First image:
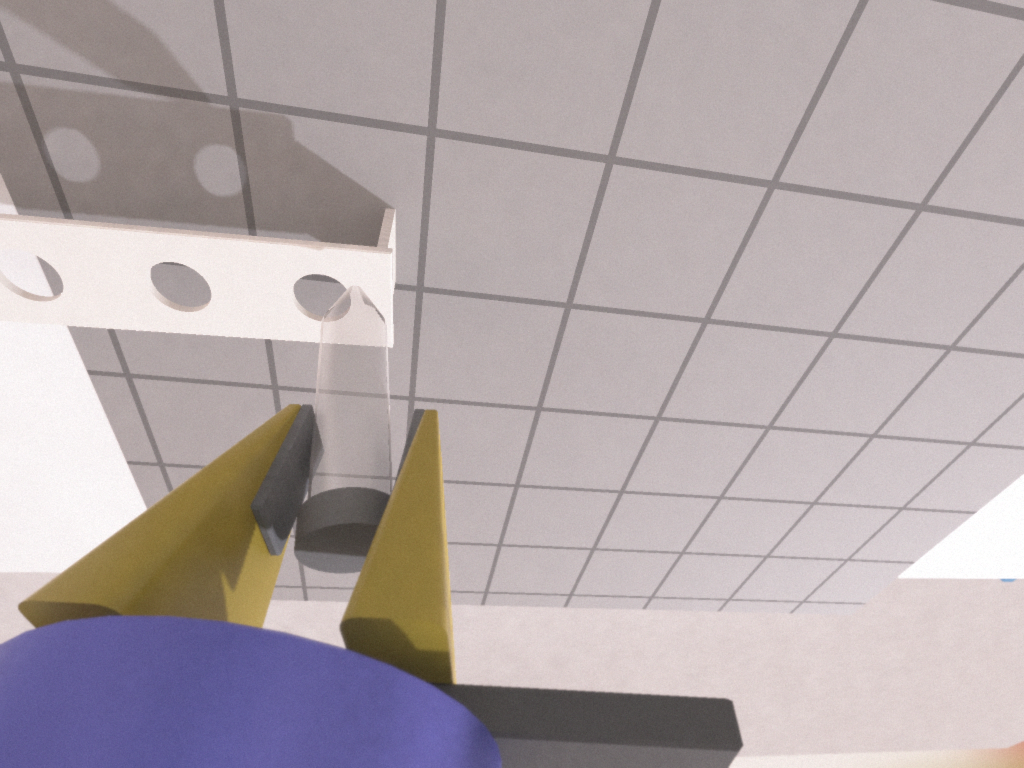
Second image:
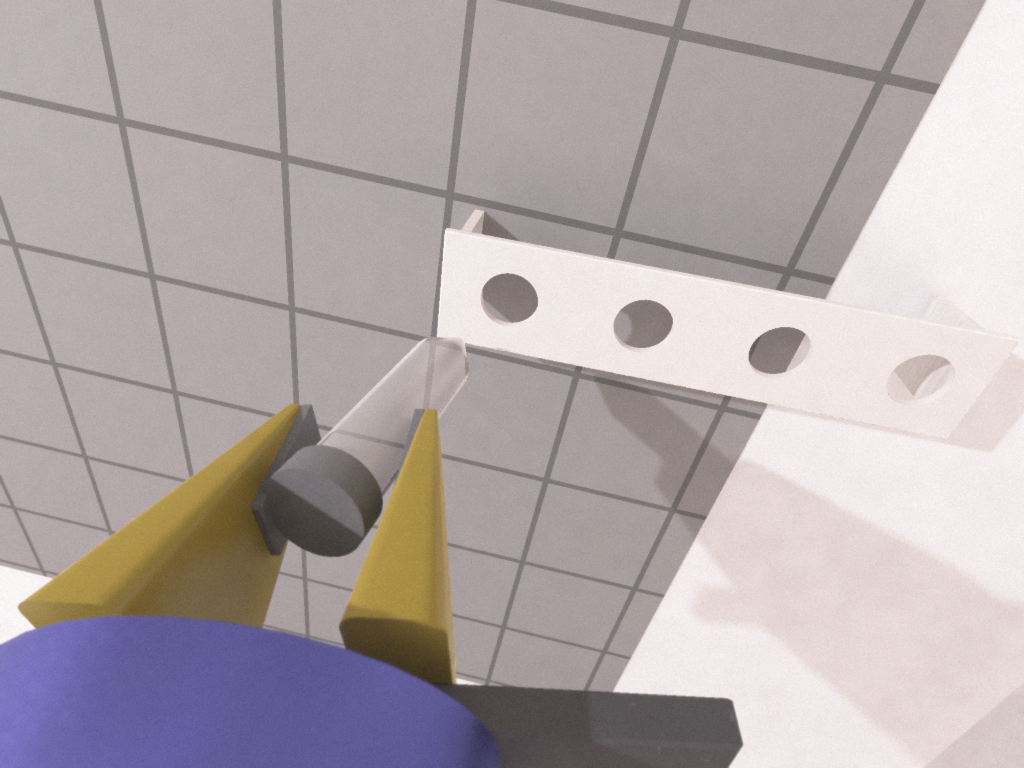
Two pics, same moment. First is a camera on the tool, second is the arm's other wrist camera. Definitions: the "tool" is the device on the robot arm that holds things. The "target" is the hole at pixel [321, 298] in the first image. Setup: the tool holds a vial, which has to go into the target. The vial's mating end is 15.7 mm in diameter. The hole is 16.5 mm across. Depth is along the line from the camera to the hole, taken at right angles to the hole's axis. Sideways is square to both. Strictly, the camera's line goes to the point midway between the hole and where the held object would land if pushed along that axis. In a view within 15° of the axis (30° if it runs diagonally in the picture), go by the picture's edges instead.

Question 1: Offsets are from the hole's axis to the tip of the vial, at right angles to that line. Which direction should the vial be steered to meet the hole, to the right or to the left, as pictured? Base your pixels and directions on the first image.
It should be steered to the left.

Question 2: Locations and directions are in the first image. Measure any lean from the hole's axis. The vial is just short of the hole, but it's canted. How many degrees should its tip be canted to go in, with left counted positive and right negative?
-8°

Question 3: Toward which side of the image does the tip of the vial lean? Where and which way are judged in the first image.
Left

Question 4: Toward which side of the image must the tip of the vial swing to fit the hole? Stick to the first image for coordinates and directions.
Right

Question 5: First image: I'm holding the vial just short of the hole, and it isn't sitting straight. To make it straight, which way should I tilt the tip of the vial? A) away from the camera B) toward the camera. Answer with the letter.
A

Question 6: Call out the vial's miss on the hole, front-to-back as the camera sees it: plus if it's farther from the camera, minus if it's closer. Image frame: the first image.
-14 mm

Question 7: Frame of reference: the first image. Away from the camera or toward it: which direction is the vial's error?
Toward the camera.
